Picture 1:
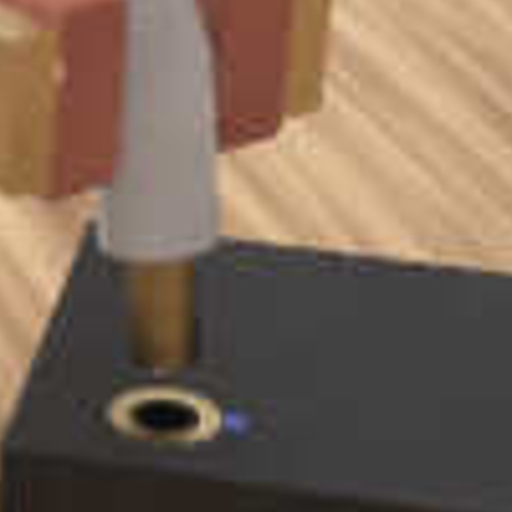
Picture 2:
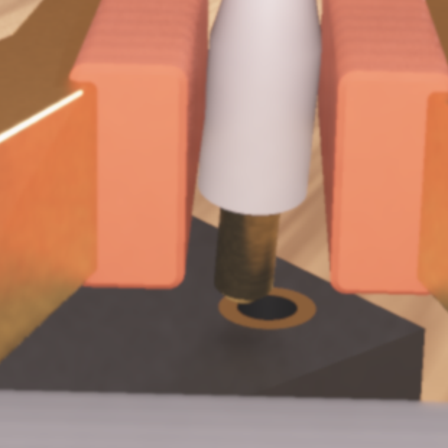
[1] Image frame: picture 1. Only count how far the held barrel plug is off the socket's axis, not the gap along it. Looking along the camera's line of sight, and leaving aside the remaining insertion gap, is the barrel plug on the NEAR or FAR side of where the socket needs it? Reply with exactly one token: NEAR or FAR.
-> FAR
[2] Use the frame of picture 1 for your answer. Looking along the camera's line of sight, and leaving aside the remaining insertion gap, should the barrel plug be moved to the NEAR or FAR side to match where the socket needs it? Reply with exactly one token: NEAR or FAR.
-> NEAR
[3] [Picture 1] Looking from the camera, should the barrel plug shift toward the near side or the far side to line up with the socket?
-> Near side
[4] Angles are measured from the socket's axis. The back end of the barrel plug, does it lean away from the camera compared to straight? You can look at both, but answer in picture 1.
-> Yes
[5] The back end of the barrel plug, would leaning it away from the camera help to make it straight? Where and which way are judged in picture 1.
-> No
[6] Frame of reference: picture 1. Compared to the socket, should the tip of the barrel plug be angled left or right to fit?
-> Left.
